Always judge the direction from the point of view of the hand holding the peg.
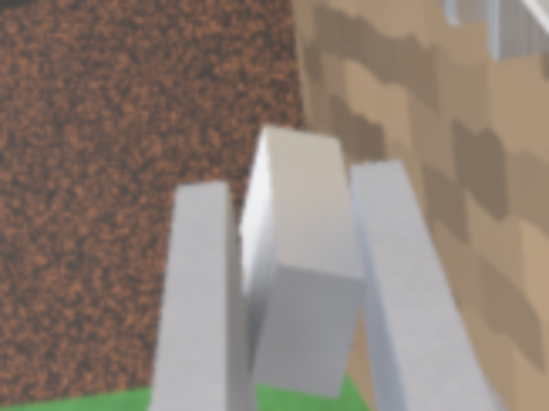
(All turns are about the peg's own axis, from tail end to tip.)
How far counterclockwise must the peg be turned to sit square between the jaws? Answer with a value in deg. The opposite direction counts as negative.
19.0

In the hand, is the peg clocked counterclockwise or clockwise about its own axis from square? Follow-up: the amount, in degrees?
clockwise, 19.0°
